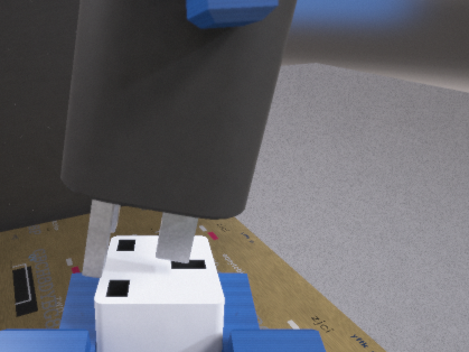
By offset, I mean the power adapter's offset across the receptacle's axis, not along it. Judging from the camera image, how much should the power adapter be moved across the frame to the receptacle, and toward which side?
5 mm toward the right
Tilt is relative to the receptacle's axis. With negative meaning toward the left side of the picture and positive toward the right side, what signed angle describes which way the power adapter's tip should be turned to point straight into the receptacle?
+10°
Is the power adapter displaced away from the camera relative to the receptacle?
No
